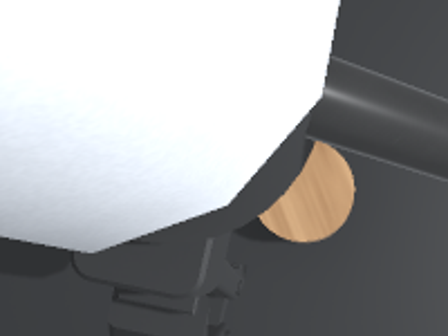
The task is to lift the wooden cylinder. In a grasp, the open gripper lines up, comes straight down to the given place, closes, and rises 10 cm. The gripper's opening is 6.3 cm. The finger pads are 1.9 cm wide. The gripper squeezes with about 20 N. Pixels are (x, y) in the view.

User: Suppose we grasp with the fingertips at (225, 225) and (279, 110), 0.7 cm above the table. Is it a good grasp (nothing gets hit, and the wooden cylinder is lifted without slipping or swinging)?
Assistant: No.
